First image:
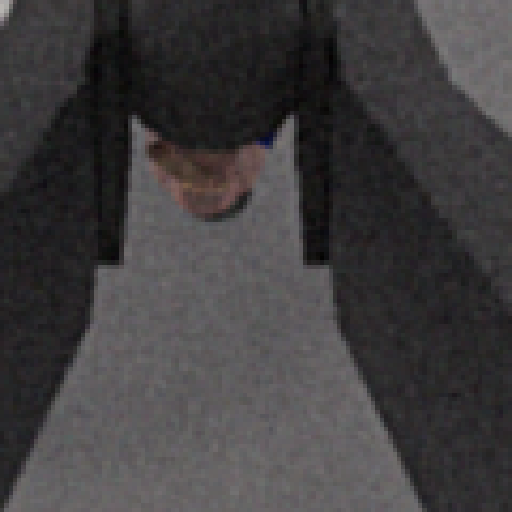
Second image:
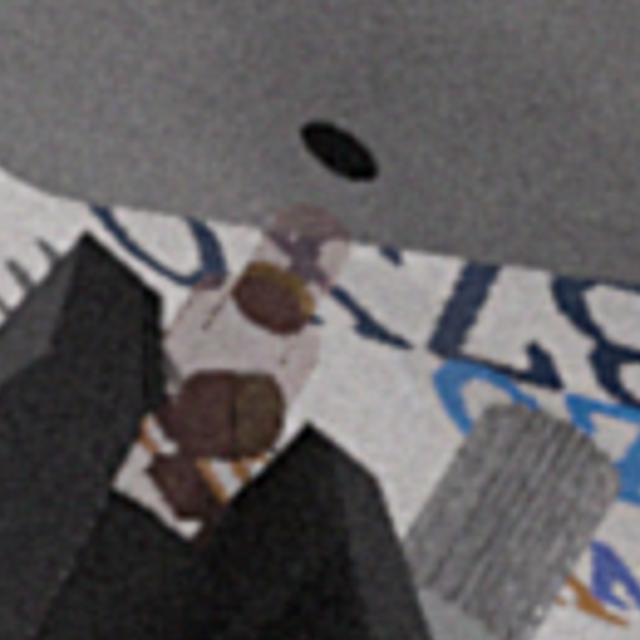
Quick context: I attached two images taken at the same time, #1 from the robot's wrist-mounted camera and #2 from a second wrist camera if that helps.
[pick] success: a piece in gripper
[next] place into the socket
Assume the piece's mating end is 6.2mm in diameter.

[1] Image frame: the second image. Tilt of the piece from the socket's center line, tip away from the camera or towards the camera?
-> Away
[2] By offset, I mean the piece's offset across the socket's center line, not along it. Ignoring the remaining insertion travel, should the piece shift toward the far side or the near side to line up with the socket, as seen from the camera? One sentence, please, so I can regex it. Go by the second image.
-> It should shift toward the far side.
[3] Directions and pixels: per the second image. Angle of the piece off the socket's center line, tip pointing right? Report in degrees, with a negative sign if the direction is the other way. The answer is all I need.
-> -1.3
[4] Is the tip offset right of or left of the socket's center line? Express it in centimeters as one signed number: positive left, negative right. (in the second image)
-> -0.20
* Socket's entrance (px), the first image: (214, 189)
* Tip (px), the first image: (203, 183)
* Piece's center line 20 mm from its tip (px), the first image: (208, 109)
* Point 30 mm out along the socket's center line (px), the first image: (214, 21)
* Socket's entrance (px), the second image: (339, 152)
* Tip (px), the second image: (316, 231)
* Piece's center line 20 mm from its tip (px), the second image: (193, 422)
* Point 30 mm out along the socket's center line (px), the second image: (132, 450)
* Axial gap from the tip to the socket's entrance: 0.85 cm
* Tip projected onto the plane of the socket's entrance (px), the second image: (373, 148)
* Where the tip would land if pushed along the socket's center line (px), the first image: (204, 226)
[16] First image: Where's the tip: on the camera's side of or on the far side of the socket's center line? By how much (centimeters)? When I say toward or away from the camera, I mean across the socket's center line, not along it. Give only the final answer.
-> 0.40 cm to the camera's side
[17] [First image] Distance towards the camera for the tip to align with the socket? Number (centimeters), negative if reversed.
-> -0.40
